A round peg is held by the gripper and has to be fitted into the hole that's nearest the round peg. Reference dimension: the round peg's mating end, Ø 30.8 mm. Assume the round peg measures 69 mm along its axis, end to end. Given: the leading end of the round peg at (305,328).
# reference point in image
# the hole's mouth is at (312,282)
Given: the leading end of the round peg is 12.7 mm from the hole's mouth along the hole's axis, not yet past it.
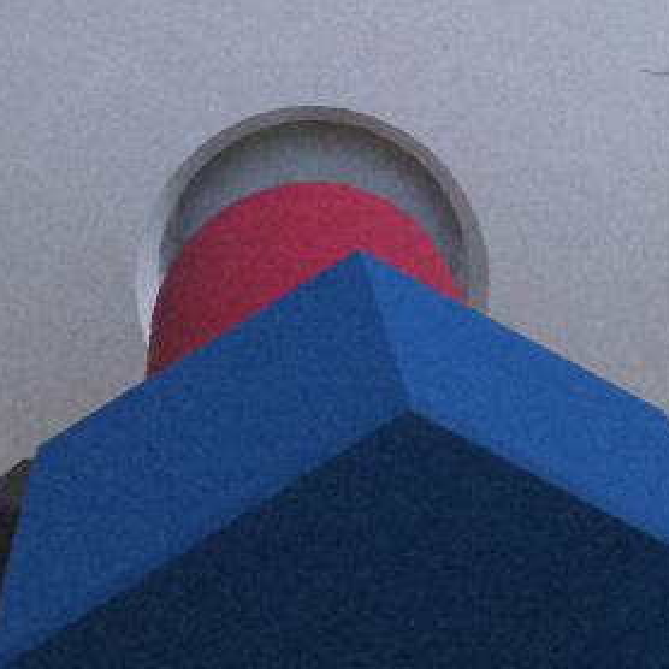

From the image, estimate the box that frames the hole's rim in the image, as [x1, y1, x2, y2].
[155, 125, 469, 438]
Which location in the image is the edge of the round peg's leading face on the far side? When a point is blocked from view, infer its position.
(288,461)
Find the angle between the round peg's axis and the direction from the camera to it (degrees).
22
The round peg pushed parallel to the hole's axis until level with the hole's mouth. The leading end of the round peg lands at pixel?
(311,284)
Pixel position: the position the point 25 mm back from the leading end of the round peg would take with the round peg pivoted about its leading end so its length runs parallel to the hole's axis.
(290,446)
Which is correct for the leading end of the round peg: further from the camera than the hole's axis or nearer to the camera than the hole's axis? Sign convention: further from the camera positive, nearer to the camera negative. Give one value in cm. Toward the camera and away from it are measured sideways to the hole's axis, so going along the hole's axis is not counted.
0.02
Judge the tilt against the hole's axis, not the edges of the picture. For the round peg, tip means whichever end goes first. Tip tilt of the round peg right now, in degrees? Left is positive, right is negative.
+7°
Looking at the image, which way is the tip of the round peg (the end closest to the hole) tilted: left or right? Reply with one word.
left
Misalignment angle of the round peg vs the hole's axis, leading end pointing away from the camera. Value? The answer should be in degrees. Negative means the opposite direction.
0
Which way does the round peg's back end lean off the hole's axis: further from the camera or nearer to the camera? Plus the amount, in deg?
0°
